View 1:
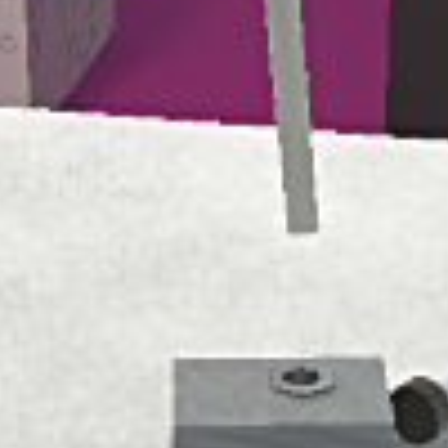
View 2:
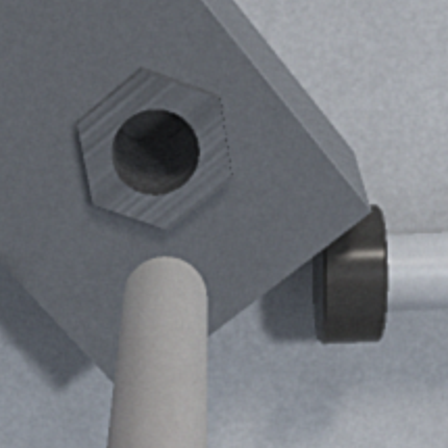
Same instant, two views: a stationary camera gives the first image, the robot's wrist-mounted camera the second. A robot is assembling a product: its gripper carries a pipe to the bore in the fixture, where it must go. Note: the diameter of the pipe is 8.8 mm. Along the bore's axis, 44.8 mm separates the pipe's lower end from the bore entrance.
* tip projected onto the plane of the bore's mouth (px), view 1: (301, 376)
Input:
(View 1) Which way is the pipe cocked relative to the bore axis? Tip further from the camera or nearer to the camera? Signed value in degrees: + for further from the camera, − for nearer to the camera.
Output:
-1
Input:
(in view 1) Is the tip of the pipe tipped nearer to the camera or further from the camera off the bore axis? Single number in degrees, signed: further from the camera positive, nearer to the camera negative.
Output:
-1
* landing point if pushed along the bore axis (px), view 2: (156, 150)
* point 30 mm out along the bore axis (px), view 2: (160, 245)
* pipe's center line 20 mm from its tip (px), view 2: (161, 363)
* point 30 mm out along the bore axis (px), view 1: (303, 279)
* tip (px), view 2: (165, 297)
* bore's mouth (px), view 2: (155, 152)
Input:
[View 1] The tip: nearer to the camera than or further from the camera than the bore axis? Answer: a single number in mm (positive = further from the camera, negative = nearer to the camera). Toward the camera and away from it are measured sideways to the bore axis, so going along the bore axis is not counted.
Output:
0
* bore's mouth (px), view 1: (301, 377)
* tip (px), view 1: (303, 229)
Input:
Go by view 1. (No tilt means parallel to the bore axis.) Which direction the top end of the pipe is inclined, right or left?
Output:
It is inclined to the left.
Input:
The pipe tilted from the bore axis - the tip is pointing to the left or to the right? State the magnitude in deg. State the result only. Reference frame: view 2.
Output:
2° right
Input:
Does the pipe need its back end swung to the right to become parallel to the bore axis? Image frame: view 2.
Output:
yes
